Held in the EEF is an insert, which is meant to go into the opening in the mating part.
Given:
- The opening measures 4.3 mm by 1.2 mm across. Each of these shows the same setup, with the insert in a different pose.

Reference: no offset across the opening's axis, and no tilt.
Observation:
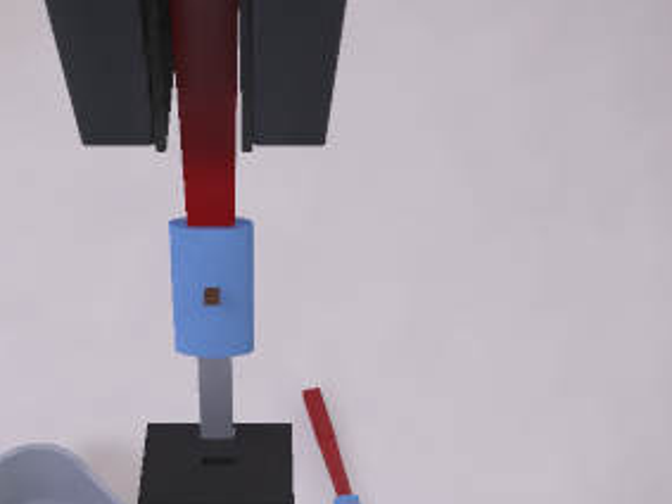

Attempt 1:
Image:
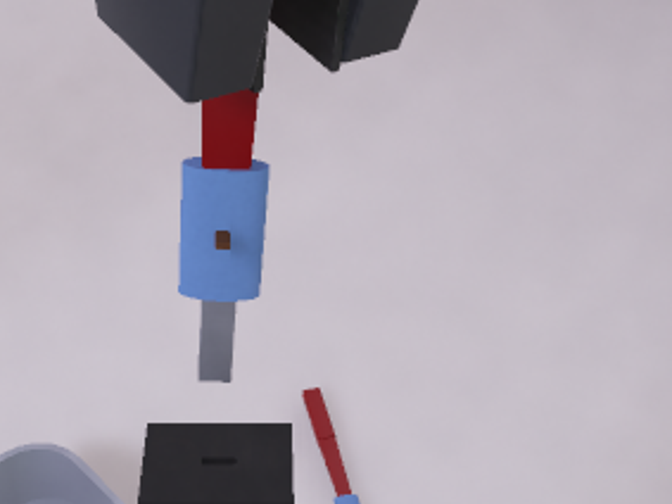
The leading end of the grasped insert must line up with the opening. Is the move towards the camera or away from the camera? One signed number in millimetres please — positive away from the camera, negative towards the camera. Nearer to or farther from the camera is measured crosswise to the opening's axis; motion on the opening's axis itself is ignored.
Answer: -1
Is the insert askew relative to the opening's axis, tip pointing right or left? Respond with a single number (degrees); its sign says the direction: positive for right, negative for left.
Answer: -4
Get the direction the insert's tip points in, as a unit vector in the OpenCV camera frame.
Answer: [-0.07, 0.76, 0.64]

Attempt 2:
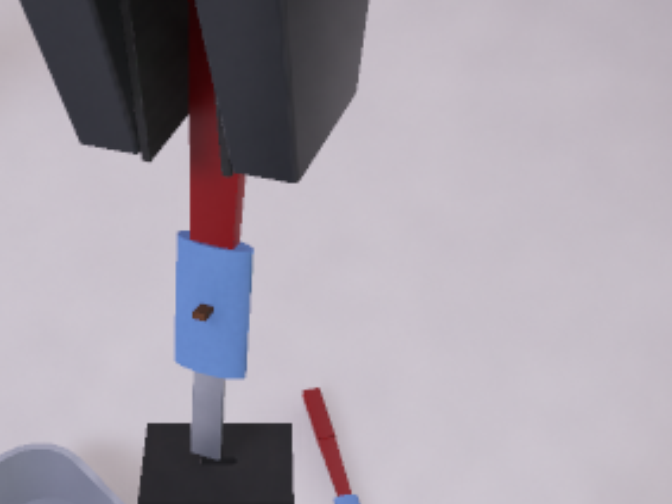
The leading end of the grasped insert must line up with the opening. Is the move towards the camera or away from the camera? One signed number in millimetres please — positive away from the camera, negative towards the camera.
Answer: 0
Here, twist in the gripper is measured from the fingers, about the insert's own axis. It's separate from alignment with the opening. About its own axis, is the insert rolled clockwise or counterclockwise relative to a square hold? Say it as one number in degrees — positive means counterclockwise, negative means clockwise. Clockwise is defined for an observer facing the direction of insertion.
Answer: 0
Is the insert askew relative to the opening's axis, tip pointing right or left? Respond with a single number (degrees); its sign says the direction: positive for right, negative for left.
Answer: -3
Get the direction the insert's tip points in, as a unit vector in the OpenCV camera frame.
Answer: [-0.06, 0.83, 0.55]

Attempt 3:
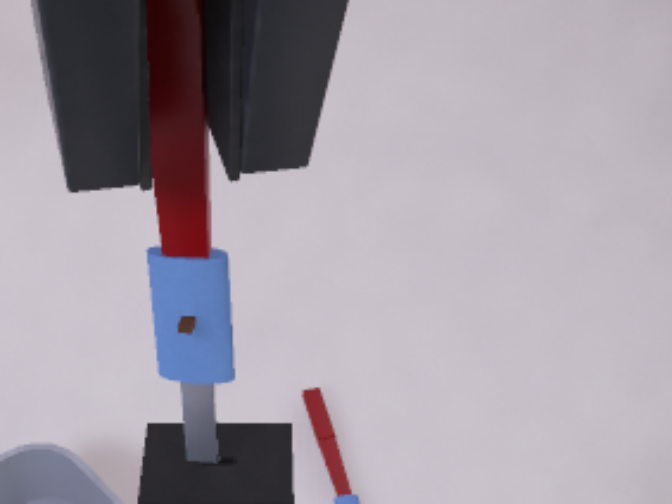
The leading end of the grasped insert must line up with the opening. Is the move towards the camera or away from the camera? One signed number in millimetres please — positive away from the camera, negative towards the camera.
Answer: 0
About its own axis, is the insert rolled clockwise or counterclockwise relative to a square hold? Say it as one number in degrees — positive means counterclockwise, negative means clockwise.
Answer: -23
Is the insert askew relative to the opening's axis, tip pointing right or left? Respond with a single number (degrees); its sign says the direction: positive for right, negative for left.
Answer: 2
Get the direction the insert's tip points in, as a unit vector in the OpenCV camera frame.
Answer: [0.03, 0.81, 0.59]

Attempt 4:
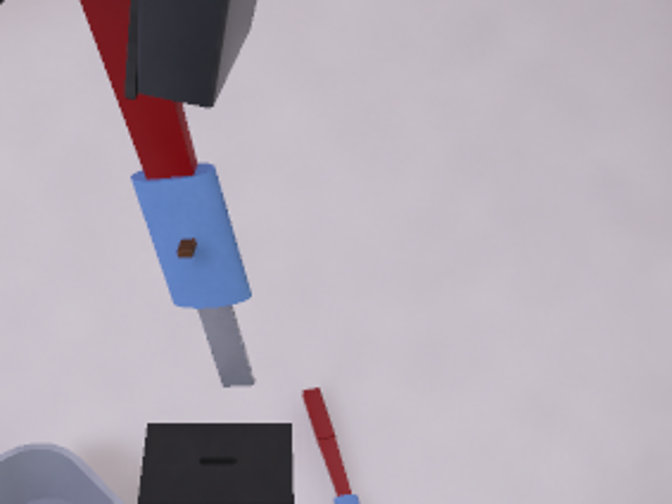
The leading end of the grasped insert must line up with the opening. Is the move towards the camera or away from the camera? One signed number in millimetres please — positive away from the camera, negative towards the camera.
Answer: 1
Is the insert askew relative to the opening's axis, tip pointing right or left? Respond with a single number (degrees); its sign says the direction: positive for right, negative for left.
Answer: 13
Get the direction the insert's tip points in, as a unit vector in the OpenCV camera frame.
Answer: [0.22, 0.74, 0.64]

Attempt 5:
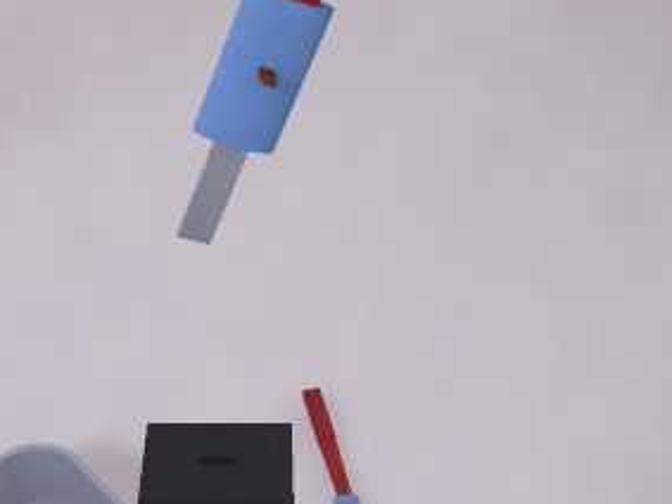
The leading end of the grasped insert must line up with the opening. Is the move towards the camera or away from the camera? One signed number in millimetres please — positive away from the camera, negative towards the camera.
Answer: -2
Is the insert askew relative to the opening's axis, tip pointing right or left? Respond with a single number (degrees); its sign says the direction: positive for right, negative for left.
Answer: -21
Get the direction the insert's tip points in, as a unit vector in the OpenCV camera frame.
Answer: [-0.36, 0.75, 0.56]

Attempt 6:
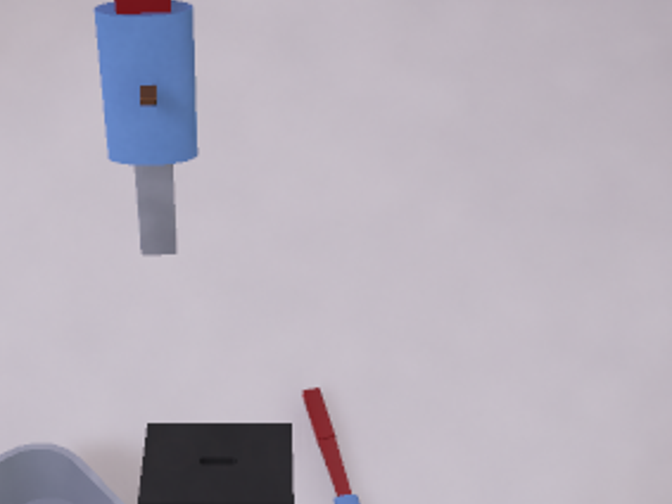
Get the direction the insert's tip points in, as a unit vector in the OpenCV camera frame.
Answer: [-0.01, 0.70, 0.71]

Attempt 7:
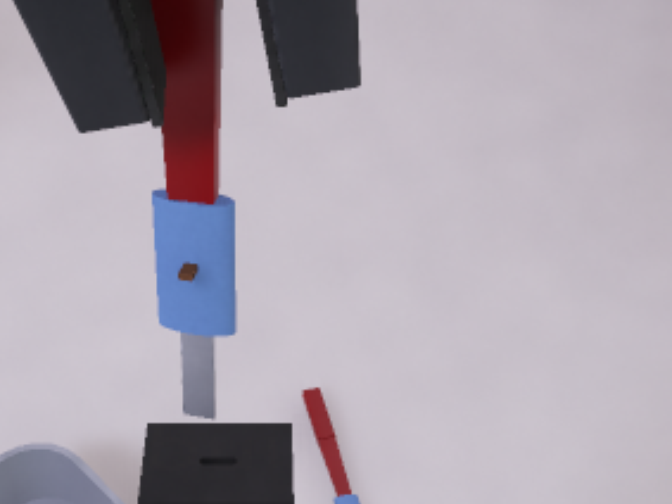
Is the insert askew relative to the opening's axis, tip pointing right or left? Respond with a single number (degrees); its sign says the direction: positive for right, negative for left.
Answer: 0
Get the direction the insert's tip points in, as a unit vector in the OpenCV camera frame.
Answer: [-0.01, 0.80, 0.60]
